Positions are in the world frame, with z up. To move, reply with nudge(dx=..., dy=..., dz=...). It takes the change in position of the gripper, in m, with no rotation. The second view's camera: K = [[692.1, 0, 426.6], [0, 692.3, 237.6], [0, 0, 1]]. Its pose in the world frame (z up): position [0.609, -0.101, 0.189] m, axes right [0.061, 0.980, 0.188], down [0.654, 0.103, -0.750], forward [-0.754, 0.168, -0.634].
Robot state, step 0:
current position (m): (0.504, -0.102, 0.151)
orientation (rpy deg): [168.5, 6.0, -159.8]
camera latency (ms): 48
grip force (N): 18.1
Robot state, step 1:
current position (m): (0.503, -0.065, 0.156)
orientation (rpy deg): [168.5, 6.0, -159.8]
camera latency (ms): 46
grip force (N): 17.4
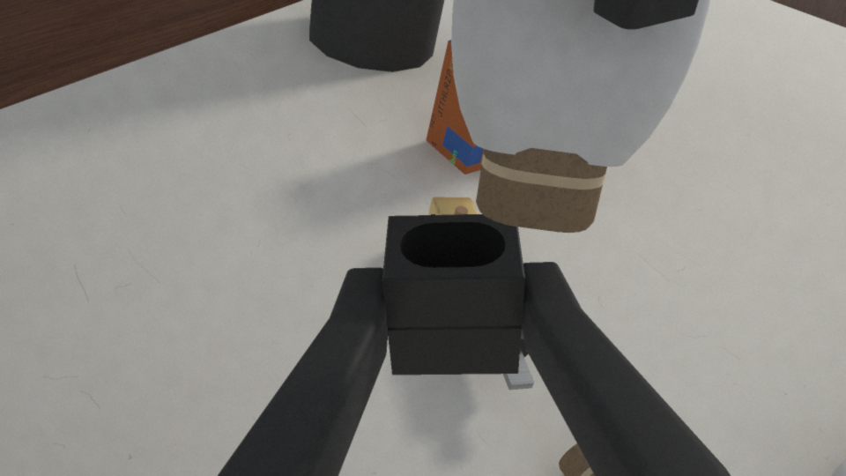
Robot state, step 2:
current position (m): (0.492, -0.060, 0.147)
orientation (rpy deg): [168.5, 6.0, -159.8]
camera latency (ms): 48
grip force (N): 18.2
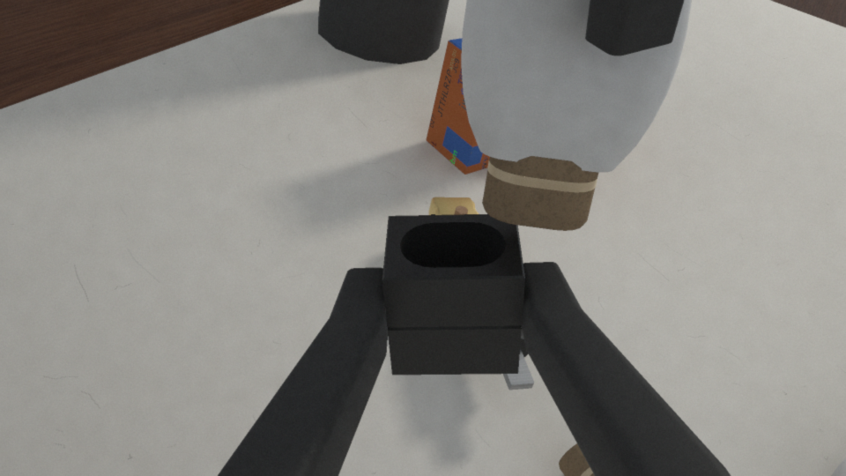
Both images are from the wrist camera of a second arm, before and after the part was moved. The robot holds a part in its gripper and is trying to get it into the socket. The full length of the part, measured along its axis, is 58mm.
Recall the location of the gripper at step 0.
(0.504, -0.102, 0.151)

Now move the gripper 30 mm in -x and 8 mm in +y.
nudge(dx=-0.030, dy=0.008, dz=0.000)

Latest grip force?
18.2 N
